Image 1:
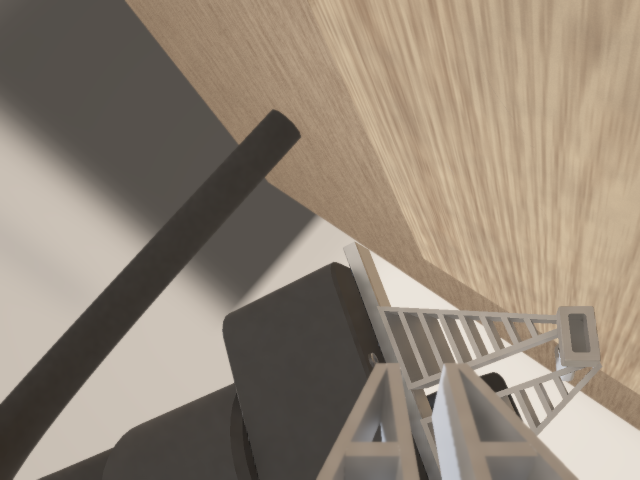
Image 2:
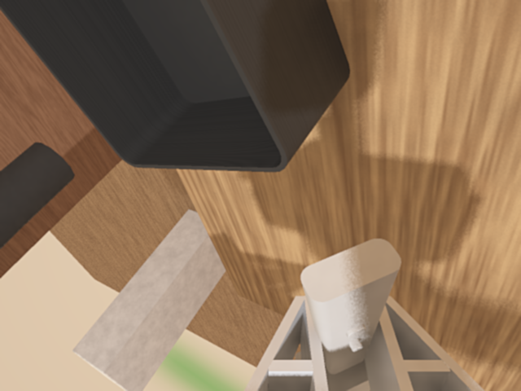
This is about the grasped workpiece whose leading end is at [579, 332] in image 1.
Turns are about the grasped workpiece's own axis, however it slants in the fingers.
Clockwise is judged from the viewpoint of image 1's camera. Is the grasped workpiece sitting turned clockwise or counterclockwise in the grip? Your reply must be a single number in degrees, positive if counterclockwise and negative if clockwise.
-22
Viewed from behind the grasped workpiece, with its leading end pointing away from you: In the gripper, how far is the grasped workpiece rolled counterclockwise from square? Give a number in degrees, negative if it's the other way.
22
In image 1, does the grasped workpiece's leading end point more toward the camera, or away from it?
Toward
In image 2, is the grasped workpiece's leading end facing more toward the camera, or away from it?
Away
